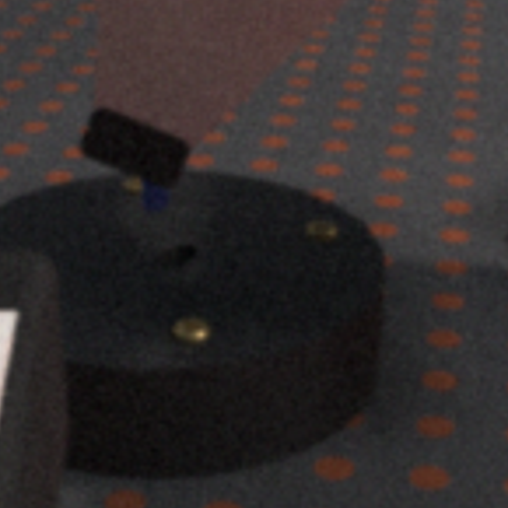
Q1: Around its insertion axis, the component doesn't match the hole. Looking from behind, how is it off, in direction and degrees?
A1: Counter-clockwise by 26°

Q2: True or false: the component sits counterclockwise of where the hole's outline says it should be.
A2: True.

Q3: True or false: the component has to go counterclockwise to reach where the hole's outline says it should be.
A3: False.

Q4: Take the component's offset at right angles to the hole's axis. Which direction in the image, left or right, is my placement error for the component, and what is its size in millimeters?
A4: Left, 2.3 mm

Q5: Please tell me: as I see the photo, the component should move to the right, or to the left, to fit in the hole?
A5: To the right

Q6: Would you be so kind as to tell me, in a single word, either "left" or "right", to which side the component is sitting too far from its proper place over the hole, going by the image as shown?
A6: left

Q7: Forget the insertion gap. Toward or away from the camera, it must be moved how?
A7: Away from the camera

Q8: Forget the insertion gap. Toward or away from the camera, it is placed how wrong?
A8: Too much toward the camera

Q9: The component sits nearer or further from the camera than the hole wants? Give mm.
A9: Nearer, 4.2 mm.
